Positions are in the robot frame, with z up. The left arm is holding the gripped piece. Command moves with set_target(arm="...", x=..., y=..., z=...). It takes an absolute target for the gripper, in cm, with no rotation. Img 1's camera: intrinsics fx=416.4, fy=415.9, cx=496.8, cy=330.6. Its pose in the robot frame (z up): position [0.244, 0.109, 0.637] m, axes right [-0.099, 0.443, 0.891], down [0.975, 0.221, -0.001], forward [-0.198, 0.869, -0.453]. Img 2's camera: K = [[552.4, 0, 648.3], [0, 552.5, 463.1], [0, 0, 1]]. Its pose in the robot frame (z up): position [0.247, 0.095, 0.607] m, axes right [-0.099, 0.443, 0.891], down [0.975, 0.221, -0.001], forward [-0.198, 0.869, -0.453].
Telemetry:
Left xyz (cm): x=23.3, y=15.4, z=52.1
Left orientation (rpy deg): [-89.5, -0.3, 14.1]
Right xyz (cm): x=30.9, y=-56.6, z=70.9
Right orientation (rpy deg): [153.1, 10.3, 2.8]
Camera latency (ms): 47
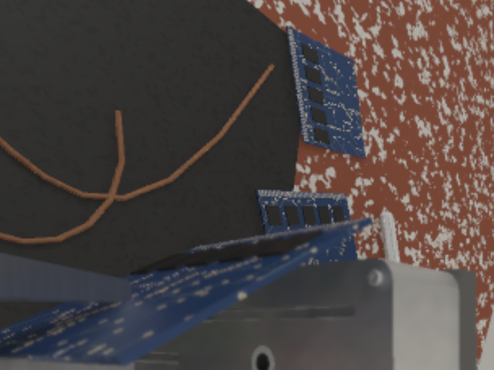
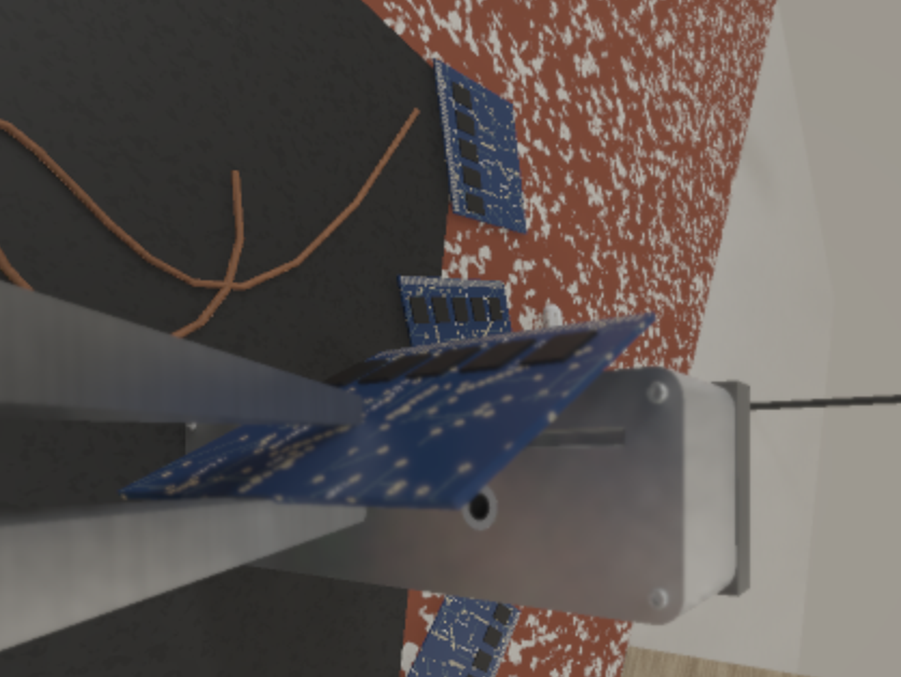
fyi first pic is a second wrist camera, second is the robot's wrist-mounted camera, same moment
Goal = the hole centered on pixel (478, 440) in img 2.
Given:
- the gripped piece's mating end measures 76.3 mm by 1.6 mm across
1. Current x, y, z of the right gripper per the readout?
x=30.9, y=-56.6, z=70.9
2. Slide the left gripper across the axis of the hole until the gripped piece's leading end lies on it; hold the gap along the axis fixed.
set_target(arm="left", x=25.5, y=15.9, z=51.2)
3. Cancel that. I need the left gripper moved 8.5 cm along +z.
set_target(arm="left", x=23.3, y=15.4, z=60.6)
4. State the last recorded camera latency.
47 ms
